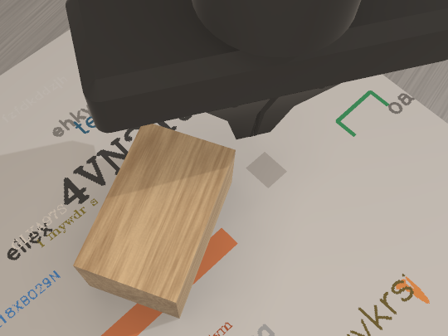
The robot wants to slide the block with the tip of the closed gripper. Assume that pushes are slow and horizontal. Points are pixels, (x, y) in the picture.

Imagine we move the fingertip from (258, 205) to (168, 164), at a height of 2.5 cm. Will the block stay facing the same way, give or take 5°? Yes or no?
No
